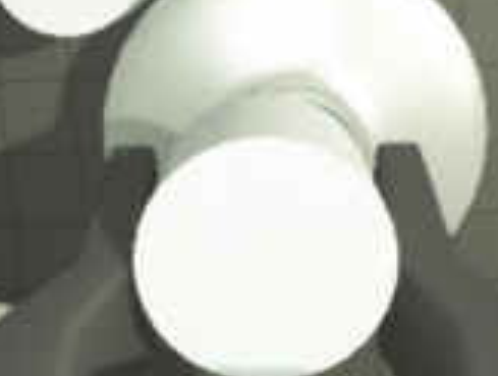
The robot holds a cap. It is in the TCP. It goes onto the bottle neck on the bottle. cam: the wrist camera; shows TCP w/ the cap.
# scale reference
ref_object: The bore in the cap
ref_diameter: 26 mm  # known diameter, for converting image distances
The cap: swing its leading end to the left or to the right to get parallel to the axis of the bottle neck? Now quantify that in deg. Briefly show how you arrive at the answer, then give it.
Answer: Leading end at [265, 194]
20 mm back along its center line: [265, 243]
If it were straight, that would be at [264, 245]
The difference has a component of 1.6 px to the right
At about 8.34 px/mm, that's 1.6 / 8.34 = 0.2 mm
Its rear end leans asin(0.2 / 20) = 1° that way, so its leading end points to the left
So: 1° right
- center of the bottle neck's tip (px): [299, 158]
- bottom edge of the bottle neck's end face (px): [298, 223]
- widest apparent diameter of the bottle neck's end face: 138 px
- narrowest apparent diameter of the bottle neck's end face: 132 px
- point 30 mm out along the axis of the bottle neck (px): [306, 215]
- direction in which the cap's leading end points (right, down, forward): [-0.01, -0.31, 0.95]
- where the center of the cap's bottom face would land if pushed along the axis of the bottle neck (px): [266, 153]
